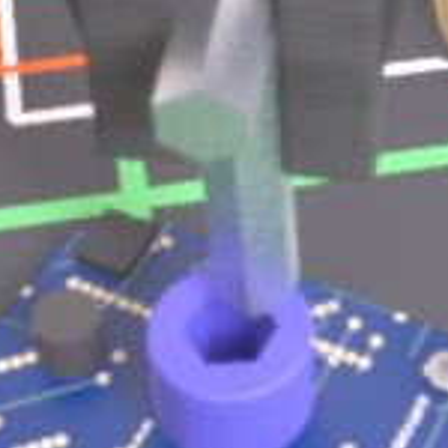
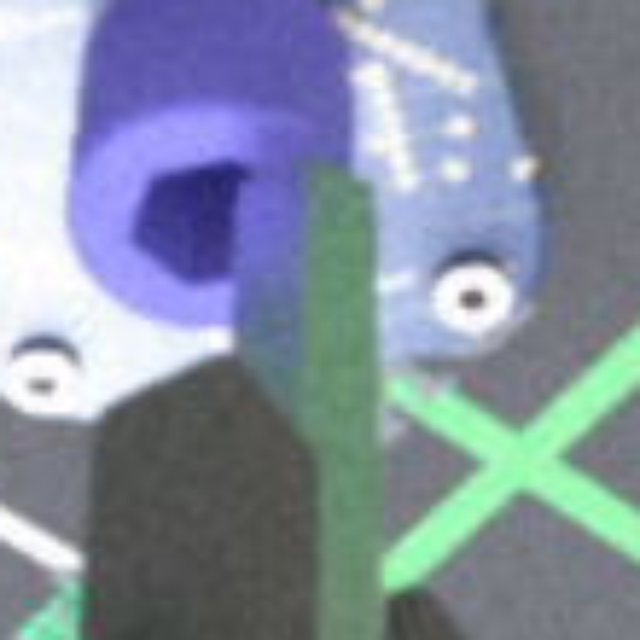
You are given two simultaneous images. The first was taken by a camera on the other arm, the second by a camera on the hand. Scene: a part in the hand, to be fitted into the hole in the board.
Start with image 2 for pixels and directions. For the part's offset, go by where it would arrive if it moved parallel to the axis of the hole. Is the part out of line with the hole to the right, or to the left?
right
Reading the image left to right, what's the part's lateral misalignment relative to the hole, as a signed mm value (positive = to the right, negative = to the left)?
+5 mm
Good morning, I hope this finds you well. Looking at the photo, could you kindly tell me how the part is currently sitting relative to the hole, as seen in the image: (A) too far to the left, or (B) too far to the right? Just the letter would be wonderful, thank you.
B
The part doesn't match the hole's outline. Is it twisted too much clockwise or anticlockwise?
anticlockwise
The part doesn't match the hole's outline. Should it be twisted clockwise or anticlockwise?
clockwise
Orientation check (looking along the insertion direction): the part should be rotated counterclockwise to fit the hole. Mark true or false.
False
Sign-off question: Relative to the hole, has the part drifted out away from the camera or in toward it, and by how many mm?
In toward the camera, 1 mm
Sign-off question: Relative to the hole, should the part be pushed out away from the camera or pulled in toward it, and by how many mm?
Out away from the camera, 1 mm
